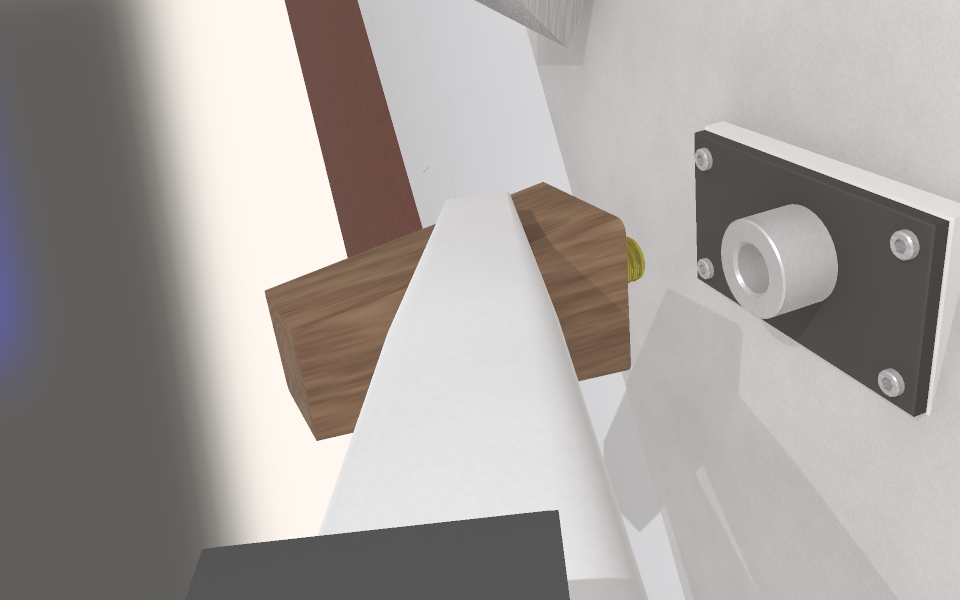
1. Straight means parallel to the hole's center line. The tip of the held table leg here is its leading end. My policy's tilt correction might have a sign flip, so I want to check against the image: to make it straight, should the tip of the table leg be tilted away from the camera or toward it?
The tip should be tilted toward the camera.
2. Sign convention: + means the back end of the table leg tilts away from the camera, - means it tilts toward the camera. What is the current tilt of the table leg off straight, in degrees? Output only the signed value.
-5
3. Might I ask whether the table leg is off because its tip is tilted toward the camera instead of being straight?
No
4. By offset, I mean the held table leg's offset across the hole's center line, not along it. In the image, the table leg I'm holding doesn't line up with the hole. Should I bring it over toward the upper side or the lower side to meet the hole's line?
lower
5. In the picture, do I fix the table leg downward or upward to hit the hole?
Fix it downward in the picture.
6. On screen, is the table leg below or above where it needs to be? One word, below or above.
above
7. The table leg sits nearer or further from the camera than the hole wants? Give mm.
Further, 4 mm.
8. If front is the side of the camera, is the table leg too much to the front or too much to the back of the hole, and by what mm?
Too much to the back, 4 mm.
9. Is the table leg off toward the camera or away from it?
away
